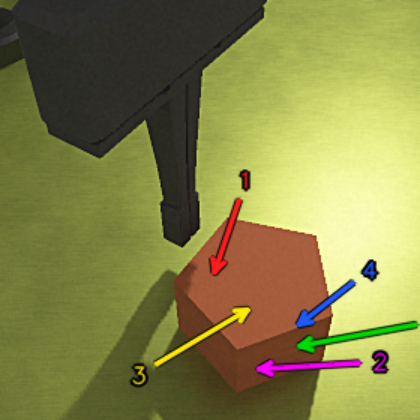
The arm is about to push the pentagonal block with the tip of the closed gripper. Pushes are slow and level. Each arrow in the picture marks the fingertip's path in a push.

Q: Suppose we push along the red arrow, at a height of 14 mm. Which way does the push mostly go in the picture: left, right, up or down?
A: down

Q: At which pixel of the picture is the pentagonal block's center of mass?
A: (255, 300)

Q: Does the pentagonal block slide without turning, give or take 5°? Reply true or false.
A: false
